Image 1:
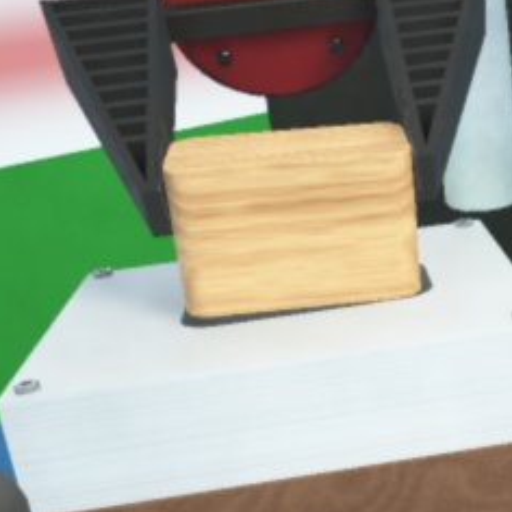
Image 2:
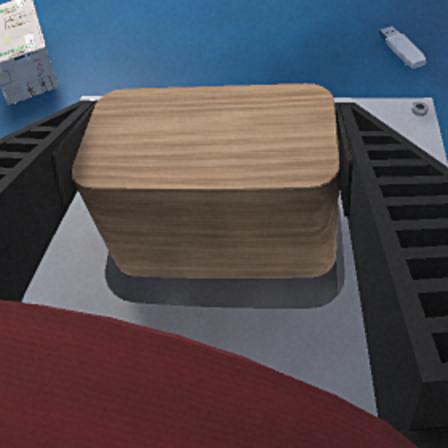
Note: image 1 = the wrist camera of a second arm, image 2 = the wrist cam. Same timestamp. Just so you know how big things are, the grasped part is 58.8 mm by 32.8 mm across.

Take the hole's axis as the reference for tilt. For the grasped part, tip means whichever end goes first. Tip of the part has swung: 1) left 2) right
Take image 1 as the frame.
1

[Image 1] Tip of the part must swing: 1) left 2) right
2
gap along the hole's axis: 3.1 mm
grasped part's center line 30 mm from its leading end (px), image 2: (208, 152)
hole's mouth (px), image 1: (307, 292)
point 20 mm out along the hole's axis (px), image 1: (295, 217)
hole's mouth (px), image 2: (224, 241)

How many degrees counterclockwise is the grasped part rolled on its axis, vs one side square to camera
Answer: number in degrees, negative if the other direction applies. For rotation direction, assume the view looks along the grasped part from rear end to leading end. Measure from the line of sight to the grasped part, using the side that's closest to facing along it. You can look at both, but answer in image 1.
-1
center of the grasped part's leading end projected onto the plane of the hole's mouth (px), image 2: (226, 232)

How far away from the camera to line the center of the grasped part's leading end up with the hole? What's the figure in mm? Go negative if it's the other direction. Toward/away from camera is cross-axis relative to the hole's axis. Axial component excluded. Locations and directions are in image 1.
3.0

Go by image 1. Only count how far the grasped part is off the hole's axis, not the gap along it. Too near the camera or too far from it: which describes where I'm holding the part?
Too near the camera.
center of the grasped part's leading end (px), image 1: (304, 284)

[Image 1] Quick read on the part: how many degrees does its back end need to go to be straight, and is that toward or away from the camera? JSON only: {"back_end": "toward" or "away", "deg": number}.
{"back_end": "away", "deg": 6}

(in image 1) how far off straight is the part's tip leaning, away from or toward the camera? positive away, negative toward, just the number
+6°
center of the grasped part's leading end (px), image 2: (225, 227)
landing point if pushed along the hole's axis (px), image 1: (306, 295)

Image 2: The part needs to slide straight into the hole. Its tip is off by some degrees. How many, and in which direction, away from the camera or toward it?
7 degrees, toward the camera.
